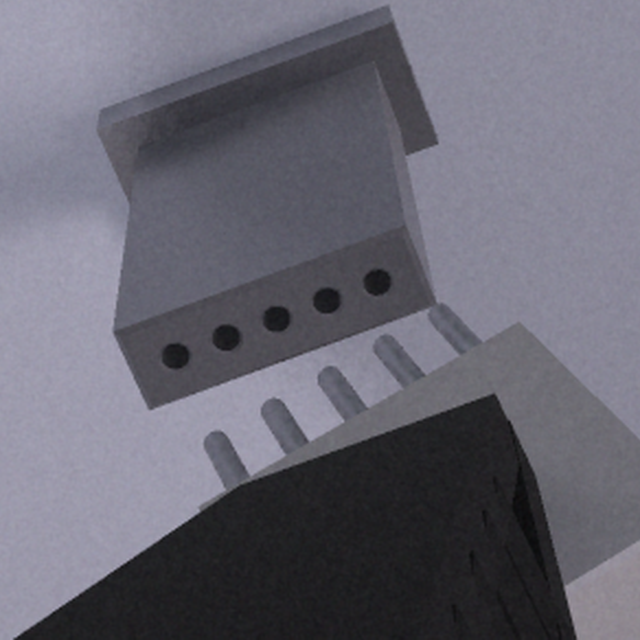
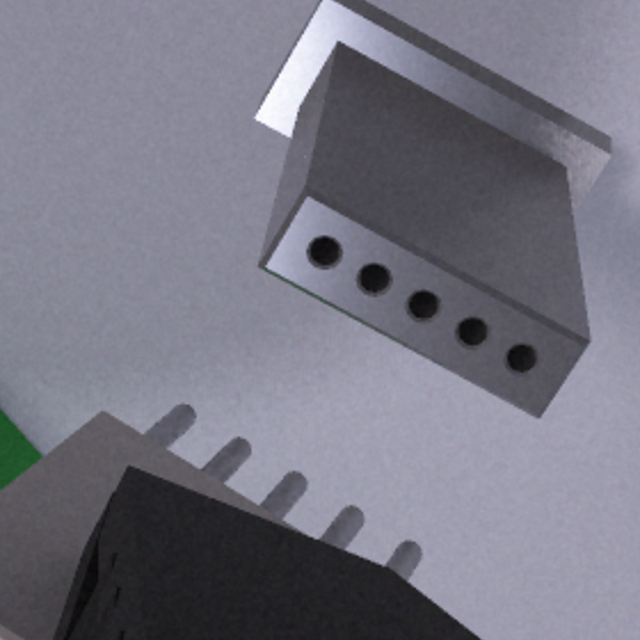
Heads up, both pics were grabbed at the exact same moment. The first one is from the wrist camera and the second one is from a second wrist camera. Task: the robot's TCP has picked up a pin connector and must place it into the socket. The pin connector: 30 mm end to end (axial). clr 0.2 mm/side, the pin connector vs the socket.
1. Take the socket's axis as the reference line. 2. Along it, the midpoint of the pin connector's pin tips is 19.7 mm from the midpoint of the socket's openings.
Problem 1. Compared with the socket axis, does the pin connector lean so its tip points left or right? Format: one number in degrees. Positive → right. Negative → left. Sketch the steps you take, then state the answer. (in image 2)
Tip at (295, 483)
10 mm back along its center line: (236, 551)
If it were straight, that would be at (279, 580)
The difference has a component of 45.3 px left
At about 20.6 px/mm, that's 45.3 / 20.6 = 2.2 mm
Its tail end leans asin(2.2 / 10) = 13° that way, so its tip points right
=> +13
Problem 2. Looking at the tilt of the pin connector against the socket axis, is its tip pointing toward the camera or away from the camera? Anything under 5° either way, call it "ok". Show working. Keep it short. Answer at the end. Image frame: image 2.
Tip at (295, 483)
10 mm back along its center line: (236, 551)
If it were straight, that would be at (279, 580)
The difference has a component of 21.0 px toward the camera
At about 18.2 px/mm, that's 21.0 / 18.2 = 1.2 mm
Its tail end leans asin(1.2 / 10) = 7° that way, so its tip points away from the camera
=> Away
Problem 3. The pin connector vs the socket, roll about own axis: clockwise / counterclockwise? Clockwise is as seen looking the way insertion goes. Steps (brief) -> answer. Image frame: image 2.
Across its tip, its midline runs from (173, 409) to (420, 559)
Matched to the socket, that would run from (177, 402) to (416, 566)
So it's rolled about 3° counterclockwise
=> Counterclockwise
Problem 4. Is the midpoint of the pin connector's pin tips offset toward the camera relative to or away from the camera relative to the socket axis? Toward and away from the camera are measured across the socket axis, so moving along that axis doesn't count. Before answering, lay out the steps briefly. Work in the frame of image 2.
Image 2: tip at (295, 483), socket at (423, 306)
Image 1: tip at (329, 377), socket at (276, 321)
Let g be the gap along the axis, d the offset away from image 2's camera, and s the offset to the right in image 2
s ≈ -6.2 mm
In image 2 it looks 9.7 mm out along the axis: 0.39 g + 0.92 d + 0.06 s = 9.7
In image 1 it looks 3.2 mm out along the axis: 0.44 g - 0.66 d + 0.61 s = 3.2
Solving: g = 19.7 mm, d = 2.6 mm
=> Away
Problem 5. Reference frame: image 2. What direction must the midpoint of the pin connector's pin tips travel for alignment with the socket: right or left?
Right
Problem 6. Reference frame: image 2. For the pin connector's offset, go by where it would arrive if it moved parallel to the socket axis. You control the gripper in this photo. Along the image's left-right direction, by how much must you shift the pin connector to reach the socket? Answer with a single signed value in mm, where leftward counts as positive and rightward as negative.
-6.2 mm
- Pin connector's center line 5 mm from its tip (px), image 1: (355, 414)
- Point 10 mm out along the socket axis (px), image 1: (279, 394)
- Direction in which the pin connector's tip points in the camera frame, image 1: [-0.36, -0.24, 0.90]
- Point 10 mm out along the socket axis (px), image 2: (420, 374)
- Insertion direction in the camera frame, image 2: [0.09, -0.30, 0.95]
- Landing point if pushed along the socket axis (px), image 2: (320, 334)
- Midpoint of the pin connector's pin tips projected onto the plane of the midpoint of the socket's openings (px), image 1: (316, 233)
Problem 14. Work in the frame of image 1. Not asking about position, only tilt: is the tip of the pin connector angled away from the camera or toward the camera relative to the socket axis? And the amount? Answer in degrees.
Away, 3°
